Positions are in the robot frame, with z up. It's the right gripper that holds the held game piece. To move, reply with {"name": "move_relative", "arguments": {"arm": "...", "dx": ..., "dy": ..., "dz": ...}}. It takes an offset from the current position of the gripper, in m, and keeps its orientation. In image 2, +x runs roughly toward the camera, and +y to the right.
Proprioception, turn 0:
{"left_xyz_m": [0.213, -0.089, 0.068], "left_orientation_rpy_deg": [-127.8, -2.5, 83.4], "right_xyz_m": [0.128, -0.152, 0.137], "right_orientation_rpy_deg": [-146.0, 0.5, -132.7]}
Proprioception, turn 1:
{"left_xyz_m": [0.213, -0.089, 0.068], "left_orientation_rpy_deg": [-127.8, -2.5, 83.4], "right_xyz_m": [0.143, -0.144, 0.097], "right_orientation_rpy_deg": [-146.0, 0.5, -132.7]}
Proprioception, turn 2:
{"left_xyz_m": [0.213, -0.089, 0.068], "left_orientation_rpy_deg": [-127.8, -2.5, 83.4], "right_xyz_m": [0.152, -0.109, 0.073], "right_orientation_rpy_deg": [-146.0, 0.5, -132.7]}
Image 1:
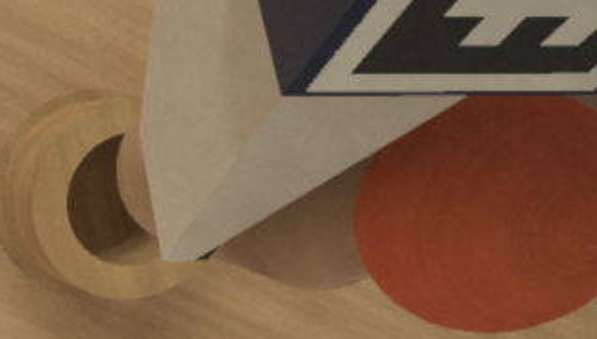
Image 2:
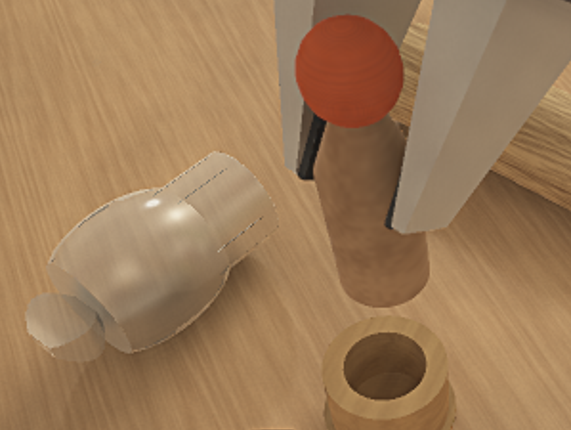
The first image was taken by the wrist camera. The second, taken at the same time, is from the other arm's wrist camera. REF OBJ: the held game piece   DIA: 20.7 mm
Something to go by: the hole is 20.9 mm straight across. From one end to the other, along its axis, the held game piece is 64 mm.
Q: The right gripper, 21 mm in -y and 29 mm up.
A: {"name": "move_relative", "arguments": {"arm": "right", "dx": 0.000, "dy": -0.021, "dz": 0.029}}
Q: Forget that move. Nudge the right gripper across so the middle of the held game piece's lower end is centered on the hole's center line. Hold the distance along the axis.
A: {"name": "move_relative", "arguments": {"arm": "right", "dx": 0.006, "dy": -0.002, "dz": 0.000}}
